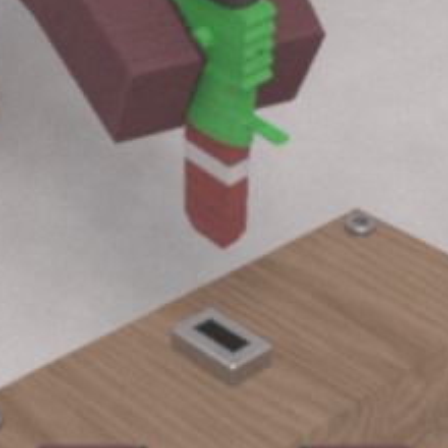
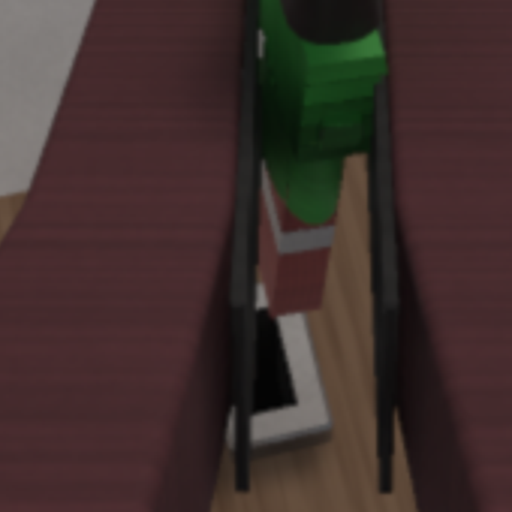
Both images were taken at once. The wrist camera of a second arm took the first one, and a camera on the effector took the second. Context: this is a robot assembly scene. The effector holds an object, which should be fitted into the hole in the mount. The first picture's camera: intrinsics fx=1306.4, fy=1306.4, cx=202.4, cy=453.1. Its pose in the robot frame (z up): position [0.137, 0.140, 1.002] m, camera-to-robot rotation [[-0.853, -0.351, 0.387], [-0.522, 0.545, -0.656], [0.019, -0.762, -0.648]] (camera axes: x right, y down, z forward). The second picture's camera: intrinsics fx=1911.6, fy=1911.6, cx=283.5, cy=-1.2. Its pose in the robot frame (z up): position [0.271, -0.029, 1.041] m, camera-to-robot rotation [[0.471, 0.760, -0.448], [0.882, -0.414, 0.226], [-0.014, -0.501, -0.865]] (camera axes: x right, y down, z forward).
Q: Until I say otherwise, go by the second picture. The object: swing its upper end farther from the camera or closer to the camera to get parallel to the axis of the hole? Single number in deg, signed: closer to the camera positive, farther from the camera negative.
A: +7

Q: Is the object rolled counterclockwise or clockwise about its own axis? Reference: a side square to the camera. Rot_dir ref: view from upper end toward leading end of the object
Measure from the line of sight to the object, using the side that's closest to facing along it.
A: counterclockwise

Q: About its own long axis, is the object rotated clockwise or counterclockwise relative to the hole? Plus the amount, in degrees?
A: clockwise, 1°

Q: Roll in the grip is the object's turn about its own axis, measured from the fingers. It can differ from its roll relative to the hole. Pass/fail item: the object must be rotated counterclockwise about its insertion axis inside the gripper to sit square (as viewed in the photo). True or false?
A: False

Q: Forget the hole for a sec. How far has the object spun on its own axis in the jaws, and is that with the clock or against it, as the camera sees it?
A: 13 degrees against the clock

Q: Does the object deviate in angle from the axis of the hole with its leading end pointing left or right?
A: left
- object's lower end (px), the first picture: (214, 235)
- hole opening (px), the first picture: (221, 335)
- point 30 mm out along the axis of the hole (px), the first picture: (227, 161)
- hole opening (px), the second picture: (263, 359)
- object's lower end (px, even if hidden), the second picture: (280, 278)
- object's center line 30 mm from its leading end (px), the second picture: (309, 56)
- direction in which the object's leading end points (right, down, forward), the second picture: [-0.06, 0.60, 0.80]
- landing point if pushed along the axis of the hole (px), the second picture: (283, 359)
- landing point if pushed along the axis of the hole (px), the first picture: (211, 338)

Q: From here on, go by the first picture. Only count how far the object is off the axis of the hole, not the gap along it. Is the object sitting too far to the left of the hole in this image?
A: Yes

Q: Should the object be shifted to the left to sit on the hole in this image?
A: No
